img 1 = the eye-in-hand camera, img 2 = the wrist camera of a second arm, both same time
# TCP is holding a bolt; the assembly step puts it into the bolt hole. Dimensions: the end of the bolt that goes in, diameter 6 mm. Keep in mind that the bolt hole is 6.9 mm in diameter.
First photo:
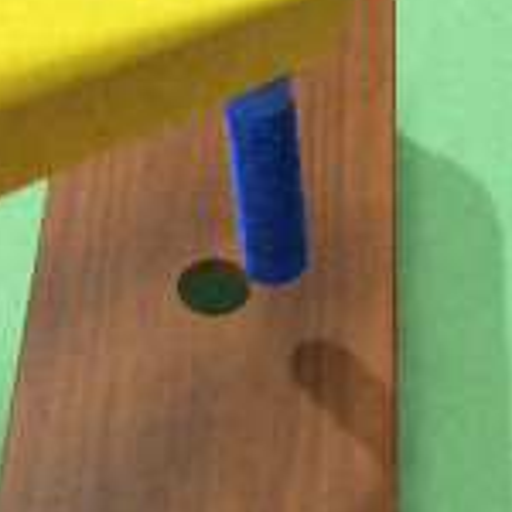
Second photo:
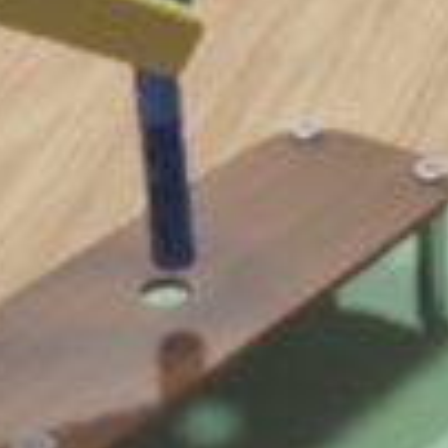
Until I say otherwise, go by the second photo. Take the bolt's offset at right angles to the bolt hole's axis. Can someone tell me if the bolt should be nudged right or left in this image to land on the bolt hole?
It should be nudged left.
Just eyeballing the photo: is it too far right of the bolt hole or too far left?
It's too far right.
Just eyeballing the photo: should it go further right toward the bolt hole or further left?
It should go further left.
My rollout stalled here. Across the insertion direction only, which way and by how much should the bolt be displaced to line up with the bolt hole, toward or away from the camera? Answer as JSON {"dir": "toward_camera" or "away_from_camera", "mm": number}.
{"dir": "away_from_camera", "mm": 6.6}
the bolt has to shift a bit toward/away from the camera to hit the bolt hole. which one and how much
away, 6.6 mm
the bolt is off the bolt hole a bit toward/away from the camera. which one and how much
toward, 6.6 mm
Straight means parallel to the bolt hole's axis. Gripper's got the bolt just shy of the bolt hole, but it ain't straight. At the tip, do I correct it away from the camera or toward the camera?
Away
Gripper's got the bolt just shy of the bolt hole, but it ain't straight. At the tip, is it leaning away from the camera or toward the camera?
Toward
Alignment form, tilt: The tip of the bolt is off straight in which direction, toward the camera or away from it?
The tip is off straight by 7° toward the camera.
